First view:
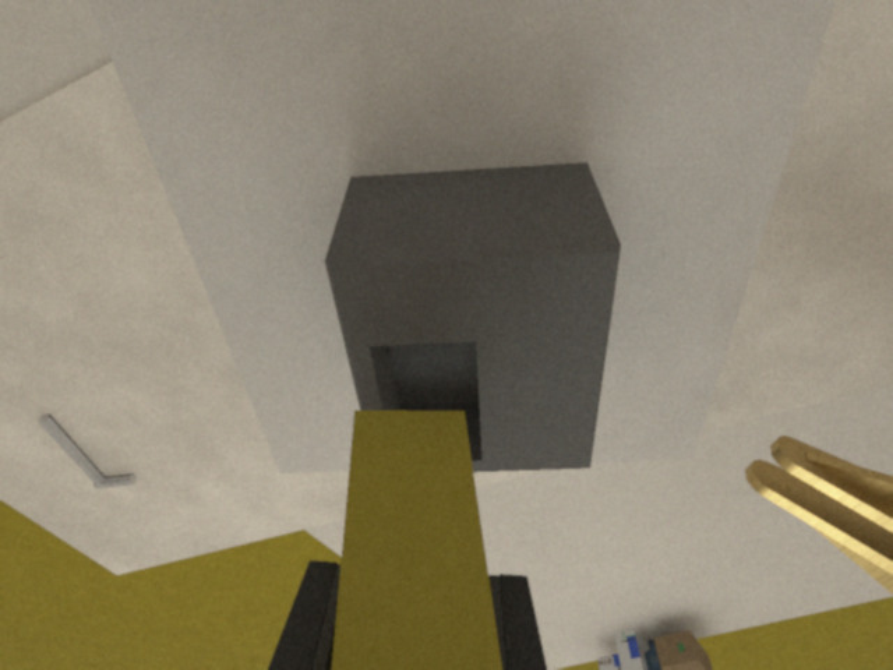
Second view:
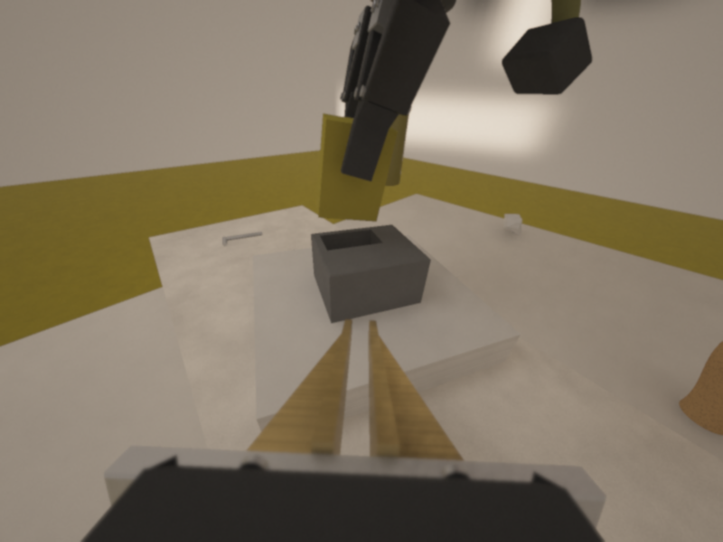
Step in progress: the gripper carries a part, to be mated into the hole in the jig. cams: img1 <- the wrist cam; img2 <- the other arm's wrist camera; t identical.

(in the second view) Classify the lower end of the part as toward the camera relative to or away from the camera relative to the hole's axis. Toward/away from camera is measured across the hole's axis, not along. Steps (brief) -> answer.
The second view: leading end at (345, 212), hole at (350, 239)
The first view: leading end at (406, 479), hole at (430, 408)
Let g be the gap along the axis, d the offset away from the second view's camera, and s the offset to the right in the second view
s ≈ -4.3 mm
In the second view it looks 20.3 mm out along the axis: 0.89 g + 0.46 d + 0.01 s = 20.3
In the first view it looks -5.1 mm across the axis (right is positive): -0.98 d + 0.2 s = -5.1
Solving: g = 20.6 mm, d = 4.3 mm
Final answer: Away
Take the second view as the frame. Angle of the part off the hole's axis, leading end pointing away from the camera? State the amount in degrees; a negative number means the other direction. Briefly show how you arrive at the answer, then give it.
If it were straight, the part would be seen about 69° from end-on
It's seen about 66° from end-on
Its tail end leans 69 - 66 = 3° toward the camera, so its leading end points away from the camera
Final answer: +3
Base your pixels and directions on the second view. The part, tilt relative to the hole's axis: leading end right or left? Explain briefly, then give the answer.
Leading end at (345, 212)
20 mm back along its center line: (349, 187)
If it were straight, that would be at (346, 186)
The difference has a component of 3.6 px right
At about 1.37 px/mm, that's 3.6 / 1.37 = 2.6 mm
Its tail end leans asin(2.6 / 20) = 7° that way, so its leading end points left
Final answer: Left
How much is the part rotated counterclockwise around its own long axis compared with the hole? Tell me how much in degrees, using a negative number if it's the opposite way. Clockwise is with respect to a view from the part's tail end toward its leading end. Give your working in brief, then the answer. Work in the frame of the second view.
Across its leading end, its midline runs from (317, 210) to (372, 214)
Matched to the hole, that would run from (317, 212) to (371, 213)
So it's rolled about 8° clockwise
Final answer: -8
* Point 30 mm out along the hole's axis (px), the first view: (426, 505)
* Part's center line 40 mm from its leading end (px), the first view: (409, 641)
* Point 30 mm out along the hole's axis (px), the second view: (351, 202)
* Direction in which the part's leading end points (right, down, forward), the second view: [-0.17, 0.79, 0.59]
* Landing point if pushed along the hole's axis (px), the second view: (345, 236)
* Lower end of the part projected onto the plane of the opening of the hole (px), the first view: (411, 416)
